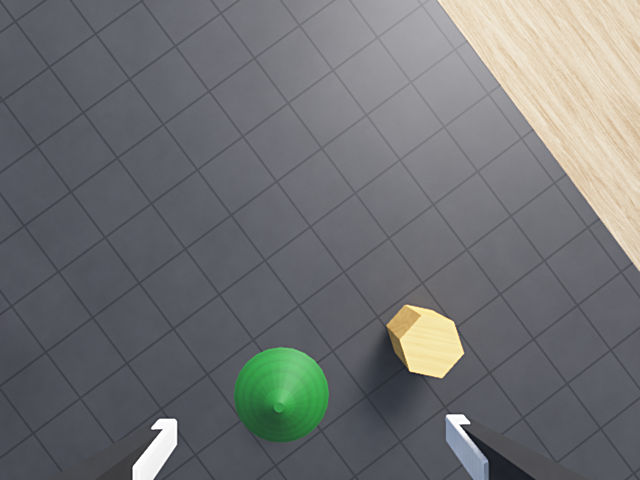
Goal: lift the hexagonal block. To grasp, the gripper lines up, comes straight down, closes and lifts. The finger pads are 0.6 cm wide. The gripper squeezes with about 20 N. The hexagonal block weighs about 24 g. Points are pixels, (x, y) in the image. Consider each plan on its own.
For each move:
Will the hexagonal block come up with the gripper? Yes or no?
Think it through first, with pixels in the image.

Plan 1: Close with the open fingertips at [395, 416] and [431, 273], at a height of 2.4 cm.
Way in: clear.
The fingers overlap it by 1.9 cm from their tips.
Width at the pads: 3.2 cm
Once gripped, the pads press on it head-on.
Weight: about 24 g
Center of mass: [421, 338], 0.5 cm horizontally from the middle of where it's gripped
The pads can hold that.
Answer: Yes

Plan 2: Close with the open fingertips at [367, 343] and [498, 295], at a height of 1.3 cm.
Way in: clear.
The fingers overlap it by 2.9 cm from their tips.
Width at the pads: 3.3 cm
Once gripped, the pads press on it head-on.
Weight: about 24 g
Center of mass: [421, 338], 0.7 cm horizontally from the middle of where it's gripped
The pads can hold that.
Answer: Yes

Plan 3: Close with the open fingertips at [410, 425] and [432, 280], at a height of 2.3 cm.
Way in: clear.
The fingers overlap it by 1.9 cm from their tips.
Width at the pads: 3.2 cm
Once gripped, the pads press on it head-on.
Weight: about 24 g
Center of mass: [421, 338], 0.1 cm horizontally from the middle of where it's gripped
The pads can hold that.
Answer: Yes

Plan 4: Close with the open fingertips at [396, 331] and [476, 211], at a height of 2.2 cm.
Way in: a finger hits the hexagonal block at [403, 350].
Answer: No

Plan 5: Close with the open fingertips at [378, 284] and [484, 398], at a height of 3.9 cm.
Way in: clear.
The fingers overlap it by 0.4 cm from their tips.
Width at the pads: 3.3 cm
Once gripped, the pads press on it about 5° from head-on.
Weight: about 24 g
Center of mass: [421, 338], 0.2 cm horizontally from the middle of where it's gripped
The pads can hold that.
Answer: Yes

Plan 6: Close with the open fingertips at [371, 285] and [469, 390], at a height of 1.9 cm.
Way in: clear.
The fingers overlap it by 2.3 cm from their tips.
Width at the pads: 3.3 cm
Once gripped, the pads press on it about 5° from head-on.
Weight: about 24 g
Center of mass: [421, 338], 0.1 cm horizontally from the middle of where it's gripped
The pads can hold that.
Answer: Yes
